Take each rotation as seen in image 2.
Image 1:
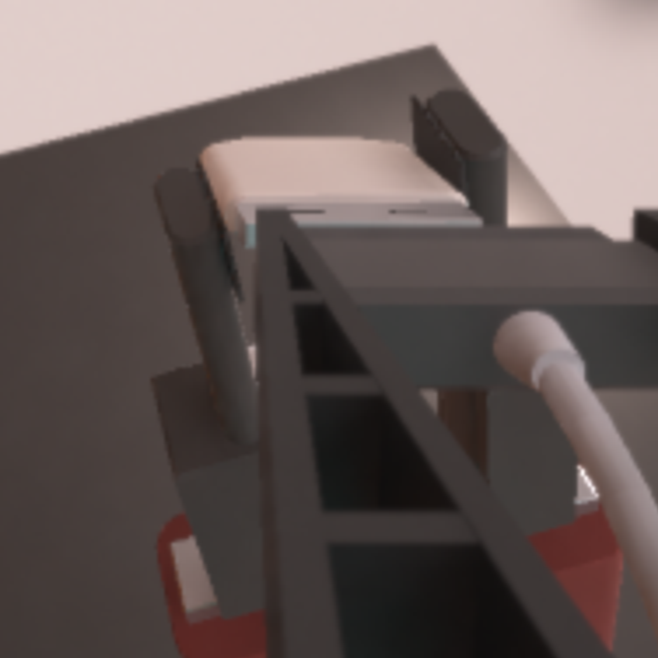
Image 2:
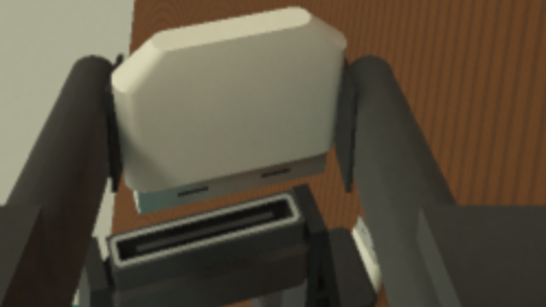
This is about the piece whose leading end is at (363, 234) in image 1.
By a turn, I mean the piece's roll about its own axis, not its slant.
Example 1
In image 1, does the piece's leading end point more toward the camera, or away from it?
Toward
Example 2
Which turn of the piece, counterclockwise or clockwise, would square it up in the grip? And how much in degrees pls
17 degrees clockwise
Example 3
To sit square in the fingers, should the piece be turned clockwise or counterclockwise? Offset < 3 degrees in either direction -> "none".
Clockwise
